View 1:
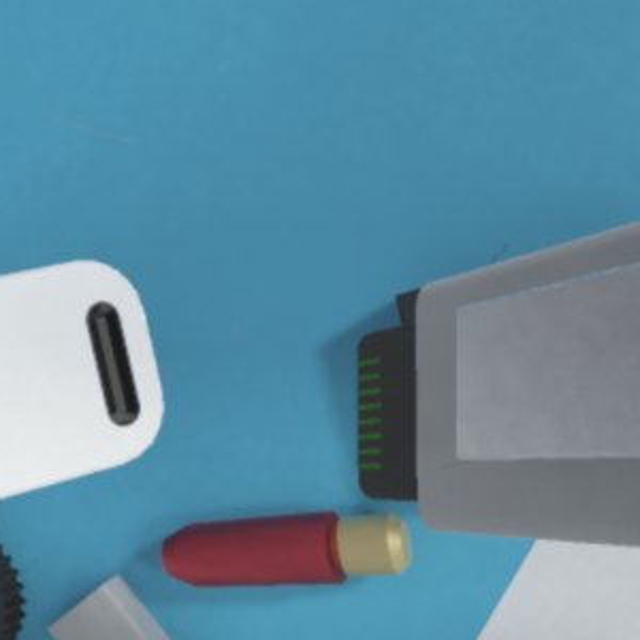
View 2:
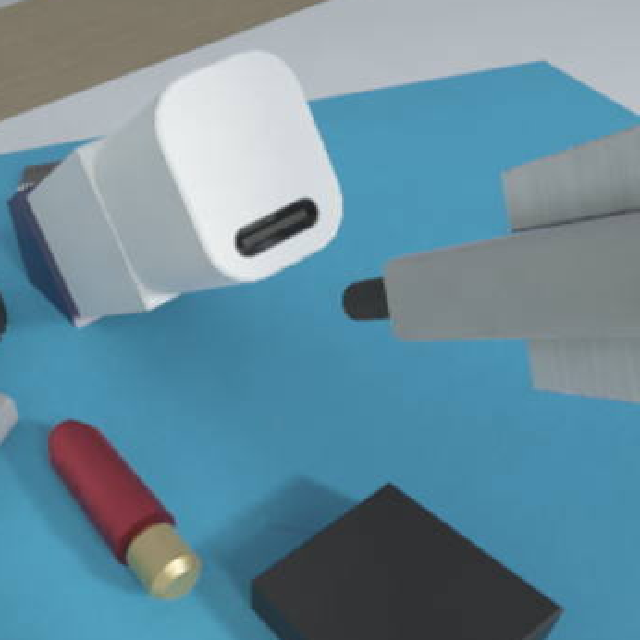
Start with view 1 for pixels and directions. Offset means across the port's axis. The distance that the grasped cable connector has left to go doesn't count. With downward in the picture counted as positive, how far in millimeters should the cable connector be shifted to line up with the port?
-15.0 mm
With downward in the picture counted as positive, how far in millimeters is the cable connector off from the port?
+15.0 mm
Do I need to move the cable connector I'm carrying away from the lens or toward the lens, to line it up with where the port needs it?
I need to move it toward the lens.
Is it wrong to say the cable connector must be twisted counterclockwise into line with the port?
No
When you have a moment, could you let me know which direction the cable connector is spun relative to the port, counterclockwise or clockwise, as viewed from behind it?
Clockwise
